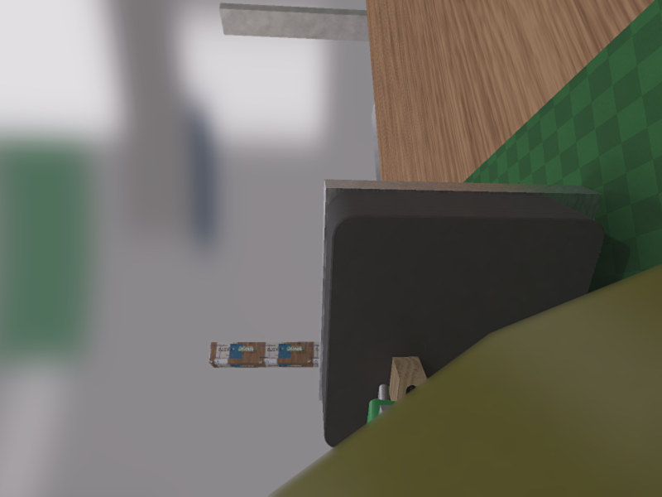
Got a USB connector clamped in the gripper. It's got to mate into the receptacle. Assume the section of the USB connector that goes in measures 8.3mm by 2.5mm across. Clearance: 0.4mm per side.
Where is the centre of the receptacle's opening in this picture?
(410, 397)
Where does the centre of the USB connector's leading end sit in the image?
(383, 395)
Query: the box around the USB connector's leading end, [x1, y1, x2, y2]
[377, 383, 389, 407]
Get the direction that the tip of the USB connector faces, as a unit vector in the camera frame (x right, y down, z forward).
[0.11, -0.44, 0.89]
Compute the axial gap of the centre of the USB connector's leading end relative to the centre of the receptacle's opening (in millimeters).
10.0 mm
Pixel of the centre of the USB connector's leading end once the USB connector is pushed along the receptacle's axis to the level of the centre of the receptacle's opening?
(377, 370)
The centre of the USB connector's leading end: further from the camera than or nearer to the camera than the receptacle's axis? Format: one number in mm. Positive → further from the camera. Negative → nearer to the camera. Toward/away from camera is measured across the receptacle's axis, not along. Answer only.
-12.7
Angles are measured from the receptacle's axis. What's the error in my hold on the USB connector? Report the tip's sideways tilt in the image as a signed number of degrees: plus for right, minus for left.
10°
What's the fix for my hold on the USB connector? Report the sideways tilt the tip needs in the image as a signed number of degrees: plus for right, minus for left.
-10°
